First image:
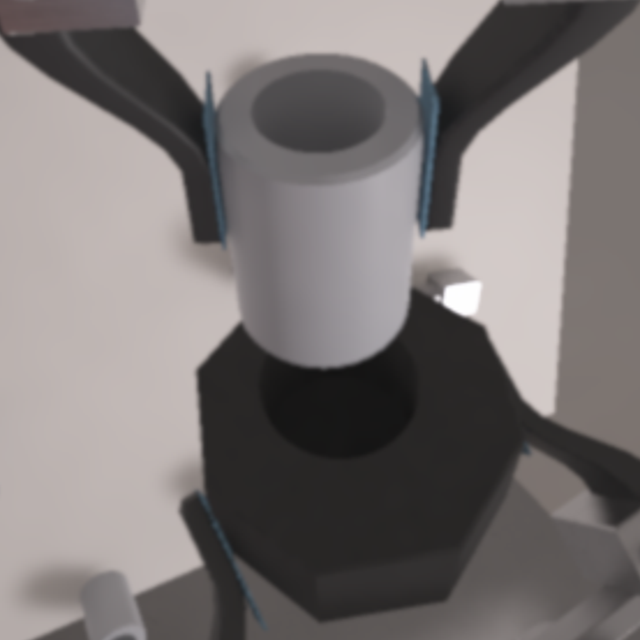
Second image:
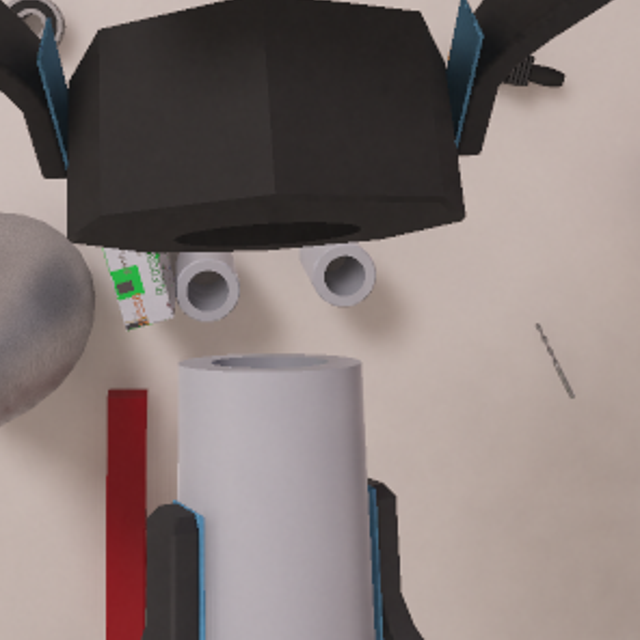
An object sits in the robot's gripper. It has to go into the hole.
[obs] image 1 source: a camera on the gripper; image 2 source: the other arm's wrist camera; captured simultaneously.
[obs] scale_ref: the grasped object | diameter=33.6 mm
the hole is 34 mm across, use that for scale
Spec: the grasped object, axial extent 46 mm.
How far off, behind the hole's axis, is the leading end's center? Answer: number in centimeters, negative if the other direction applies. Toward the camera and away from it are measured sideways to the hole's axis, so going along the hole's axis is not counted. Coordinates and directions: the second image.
+0.71
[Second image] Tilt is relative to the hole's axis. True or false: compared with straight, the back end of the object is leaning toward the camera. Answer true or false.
false
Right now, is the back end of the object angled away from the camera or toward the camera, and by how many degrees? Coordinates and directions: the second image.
Away from the camera, 3 degrees
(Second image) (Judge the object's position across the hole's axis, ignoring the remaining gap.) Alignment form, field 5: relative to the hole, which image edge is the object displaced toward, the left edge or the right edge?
Left edge
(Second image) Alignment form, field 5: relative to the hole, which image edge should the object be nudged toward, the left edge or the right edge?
Right edge
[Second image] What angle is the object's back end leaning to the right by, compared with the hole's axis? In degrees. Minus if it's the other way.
-3
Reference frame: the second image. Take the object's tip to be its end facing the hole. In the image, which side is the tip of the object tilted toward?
Right
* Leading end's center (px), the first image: (322, 294)
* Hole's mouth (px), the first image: (338, 382)
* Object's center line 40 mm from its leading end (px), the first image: (319, 138)
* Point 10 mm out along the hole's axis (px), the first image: (338, 357)
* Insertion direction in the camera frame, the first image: [0.05, 0.68, 0.73]
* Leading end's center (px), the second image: (269, 361)
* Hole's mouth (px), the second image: (267, 235)
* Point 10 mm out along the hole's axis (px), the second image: (271, 291)
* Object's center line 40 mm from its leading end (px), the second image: (274, 602)
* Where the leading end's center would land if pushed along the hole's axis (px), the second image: (261, 240)
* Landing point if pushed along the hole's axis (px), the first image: (324, 354)
